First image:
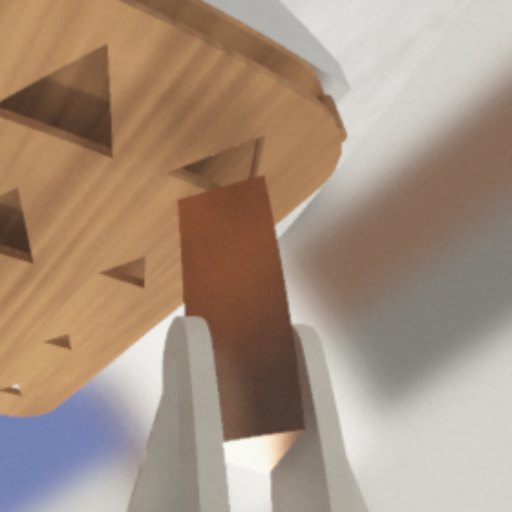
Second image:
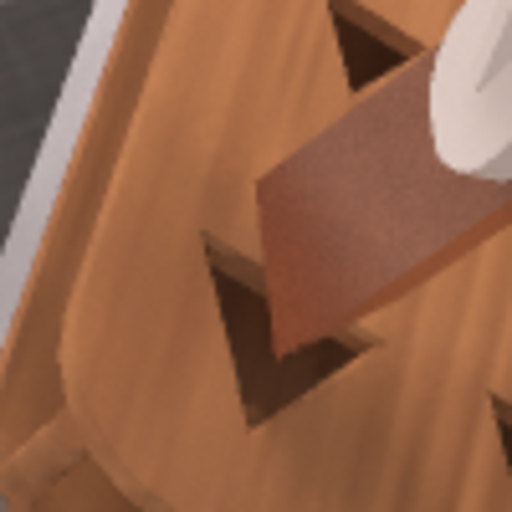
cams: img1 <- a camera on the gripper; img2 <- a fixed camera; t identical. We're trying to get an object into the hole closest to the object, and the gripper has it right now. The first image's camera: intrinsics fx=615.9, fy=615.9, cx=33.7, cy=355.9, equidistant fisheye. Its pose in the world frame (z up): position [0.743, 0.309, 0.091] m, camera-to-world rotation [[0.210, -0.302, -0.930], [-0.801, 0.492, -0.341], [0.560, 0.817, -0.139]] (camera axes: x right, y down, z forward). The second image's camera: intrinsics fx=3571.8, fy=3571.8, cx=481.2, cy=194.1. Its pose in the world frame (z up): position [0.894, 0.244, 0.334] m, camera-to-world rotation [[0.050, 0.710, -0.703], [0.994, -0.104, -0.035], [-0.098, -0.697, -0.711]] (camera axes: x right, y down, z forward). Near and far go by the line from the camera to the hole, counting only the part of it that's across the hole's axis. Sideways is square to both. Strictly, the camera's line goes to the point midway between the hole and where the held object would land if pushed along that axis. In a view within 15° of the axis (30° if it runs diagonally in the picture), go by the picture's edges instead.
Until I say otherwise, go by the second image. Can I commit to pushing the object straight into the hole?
Not yet. Tilt the object's back end 4° toward the top of the picture, pivoting on its leading end. Roll it 5° counterclockwise, as seen from its back end. Move the object 2 mm toward the bottom of the picture and 2 mm to the near side. Then push it straight in.

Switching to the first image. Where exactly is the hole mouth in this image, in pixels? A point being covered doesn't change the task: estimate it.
[226, 173]

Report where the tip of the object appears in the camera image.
[228, 204]

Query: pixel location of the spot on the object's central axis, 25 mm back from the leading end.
[239, 293]

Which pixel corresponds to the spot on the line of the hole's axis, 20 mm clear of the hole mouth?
[238, 242]

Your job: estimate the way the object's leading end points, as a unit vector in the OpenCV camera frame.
[0.10, -0.85, 0.51]

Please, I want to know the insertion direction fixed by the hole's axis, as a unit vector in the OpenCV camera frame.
[0.06, -0.88, 0.46]

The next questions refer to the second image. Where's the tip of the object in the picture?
[311, 279]

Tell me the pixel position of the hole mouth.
[281, 336]

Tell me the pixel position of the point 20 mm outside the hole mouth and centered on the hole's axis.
[389, 244]

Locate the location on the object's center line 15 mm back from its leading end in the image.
[399, 218]

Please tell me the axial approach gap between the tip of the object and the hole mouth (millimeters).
7 mm

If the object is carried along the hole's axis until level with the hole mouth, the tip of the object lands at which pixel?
[275, 310]

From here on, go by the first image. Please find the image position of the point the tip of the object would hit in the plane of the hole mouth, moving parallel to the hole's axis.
[224, 183]
